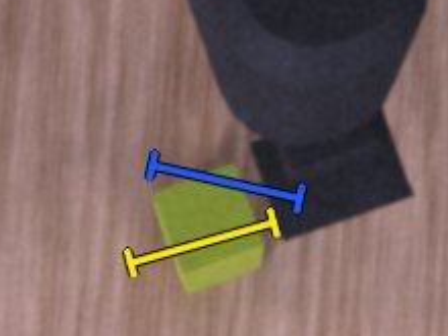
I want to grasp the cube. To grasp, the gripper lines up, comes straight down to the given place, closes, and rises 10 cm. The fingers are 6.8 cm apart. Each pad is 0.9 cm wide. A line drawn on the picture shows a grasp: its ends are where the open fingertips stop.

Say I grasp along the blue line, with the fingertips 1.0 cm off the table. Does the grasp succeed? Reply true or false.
false
